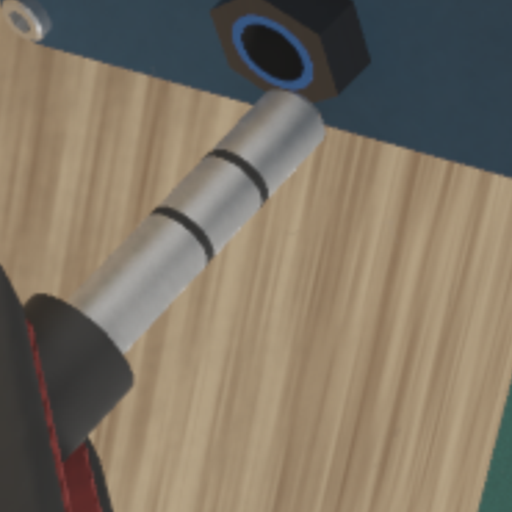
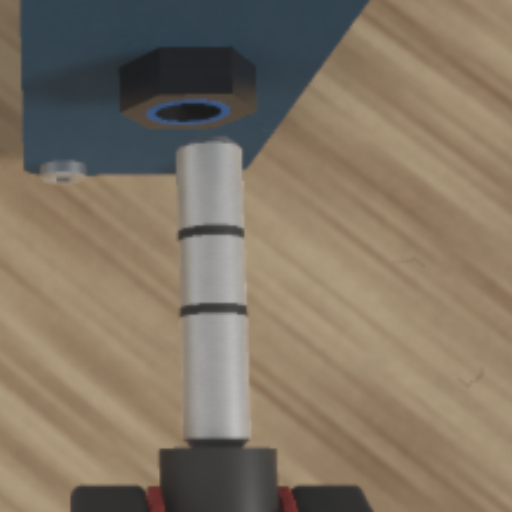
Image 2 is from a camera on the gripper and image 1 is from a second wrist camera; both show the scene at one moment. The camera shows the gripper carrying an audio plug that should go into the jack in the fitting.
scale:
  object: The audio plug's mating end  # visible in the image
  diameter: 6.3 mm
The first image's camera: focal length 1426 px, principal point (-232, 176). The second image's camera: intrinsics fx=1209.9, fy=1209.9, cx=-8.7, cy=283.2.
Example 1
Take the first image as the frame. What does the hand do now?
Move the audio plug 5 mm to the left and 4 mm further from the camera. Then guide it straight in.
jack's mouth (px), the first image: (272, 52)
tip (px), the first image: (299, 110)
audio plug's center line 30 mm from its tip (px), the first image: (80, 342)
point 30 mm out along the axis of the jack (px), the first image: (56, 267)
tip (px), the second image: (208, 142)
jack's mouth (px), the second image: (188, 112)
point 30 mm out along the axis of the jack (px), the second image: (195, 400)
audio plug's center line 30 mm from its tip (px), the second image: (217, 449)
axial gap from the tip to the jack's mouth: 5 mm
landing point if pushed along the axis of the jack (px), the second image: (206, 93)
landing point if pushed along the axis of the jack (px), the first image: (333, 75)

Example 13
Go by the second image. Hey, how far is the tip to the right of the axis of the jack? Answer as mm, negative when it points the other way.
2

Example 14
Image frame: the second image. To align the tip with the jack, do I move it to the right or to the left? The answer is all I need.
left
